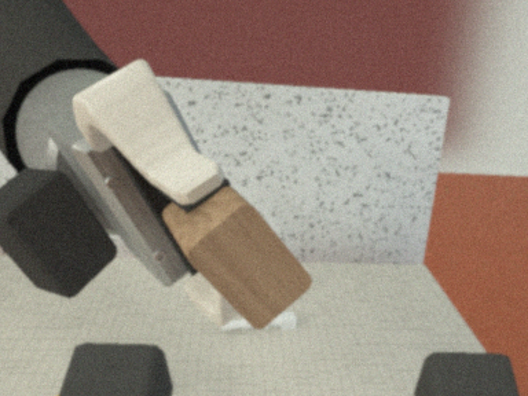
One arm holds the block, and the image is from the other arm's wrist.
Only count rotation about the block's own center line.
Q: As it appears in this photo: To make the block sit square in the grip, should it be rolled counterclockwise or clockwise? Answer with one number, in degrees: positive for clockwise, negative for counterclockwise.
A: 11
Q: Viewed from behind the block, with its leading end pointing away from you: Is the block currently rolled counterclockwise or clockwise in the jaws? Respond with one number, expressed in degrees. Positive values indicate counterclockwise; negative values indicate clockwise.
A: -11
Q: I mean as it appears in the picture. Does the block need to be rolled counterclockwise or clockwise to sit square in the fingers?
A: Clockwise
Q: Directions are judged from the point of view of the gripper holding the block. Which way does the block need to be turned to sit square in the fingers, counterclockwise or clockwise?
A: Counterclockwise
